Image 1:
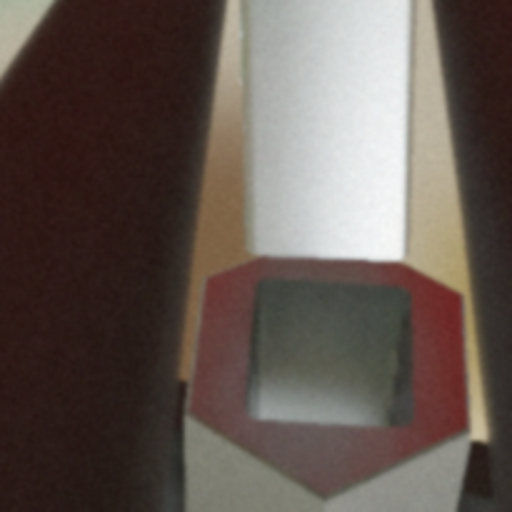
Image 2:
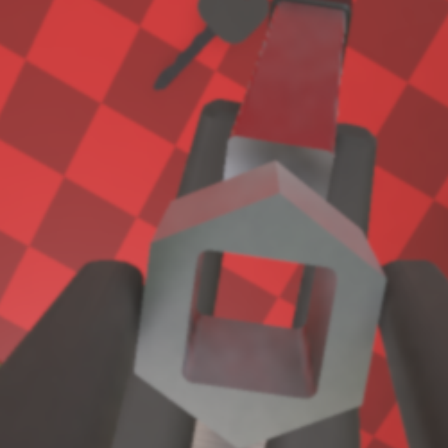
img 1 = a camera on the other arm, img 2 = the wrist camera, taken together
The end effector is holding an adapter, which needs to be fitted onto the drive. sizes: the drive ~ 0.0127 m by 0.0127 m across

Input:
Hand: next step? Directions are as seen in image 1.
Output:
Tilt the adapter's back end 3° right and 15° towards the camera, pivoting on its leading end. Move the adapter 5.6 mm away from the camera. Then push it straight on.
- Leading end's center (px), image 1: [331, 349]
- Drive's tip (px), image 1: [330, 208]
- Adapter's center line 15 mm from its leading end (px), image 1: [321, 453]
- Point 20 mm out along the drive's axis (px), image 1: [329, 402]
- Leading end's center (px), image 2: [258, 268]
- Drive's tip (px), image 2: [274, 192]
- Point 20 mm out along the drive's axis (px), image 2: [258, 268]
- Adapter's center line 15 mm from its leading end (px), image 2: [258, 303]
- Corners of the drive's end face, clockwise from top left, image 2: [228, 135], [334, 151], [317, 247], [217, 231]
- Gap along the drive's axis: 9.5 mm
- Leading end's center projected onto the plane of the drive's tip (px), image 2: [266, 233]
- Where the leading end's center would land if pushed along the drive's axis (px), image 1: [331, 251]
